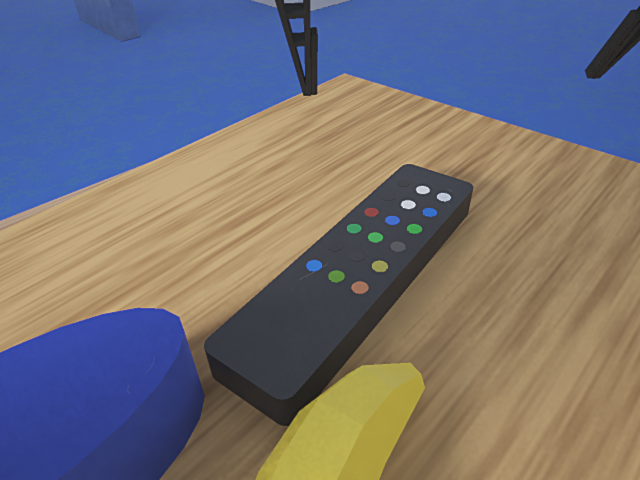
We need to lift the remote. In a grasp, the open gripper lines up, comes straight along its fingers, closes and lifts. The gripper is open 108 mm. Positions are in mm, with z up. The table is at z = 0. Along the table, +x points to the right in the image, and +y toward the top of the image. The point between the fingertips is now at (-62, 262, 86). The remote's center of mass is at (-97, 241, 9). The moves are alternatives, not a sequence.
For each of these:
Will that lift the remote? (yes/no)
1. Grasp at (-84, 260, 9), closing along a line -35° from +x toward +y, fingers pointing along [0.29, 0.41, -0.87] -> yes
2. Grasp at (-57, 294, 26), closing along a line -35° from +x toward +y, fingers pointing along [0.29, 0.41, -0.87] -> no
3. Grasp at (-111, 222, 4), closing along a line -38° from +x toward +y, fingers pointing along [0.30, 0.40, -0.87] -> yes
